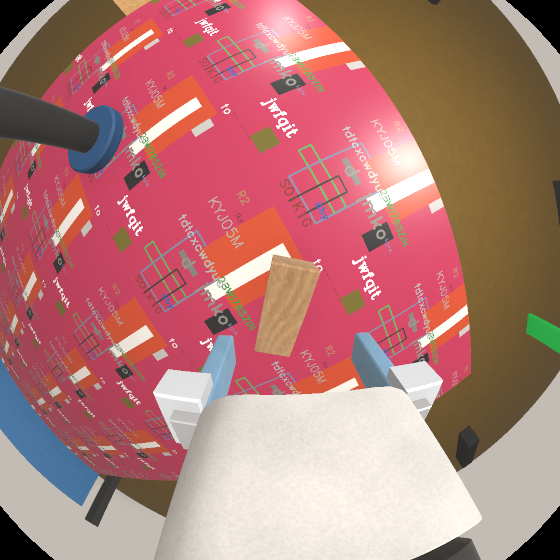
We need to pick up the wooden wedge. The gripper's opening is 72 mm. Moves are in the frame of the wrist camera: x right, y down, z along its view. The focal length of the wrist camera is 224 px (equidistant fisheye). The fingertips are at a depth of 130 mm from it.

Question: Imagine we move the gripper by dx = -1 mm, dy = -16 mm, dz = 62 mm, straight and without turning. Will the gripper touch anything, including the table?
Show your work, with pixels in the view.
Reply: Path of the gripper's tip: (294, 348) to (289, 309)
Height above the table: 103 mm to 38 mm
Nothing is in the way.
Answer: No
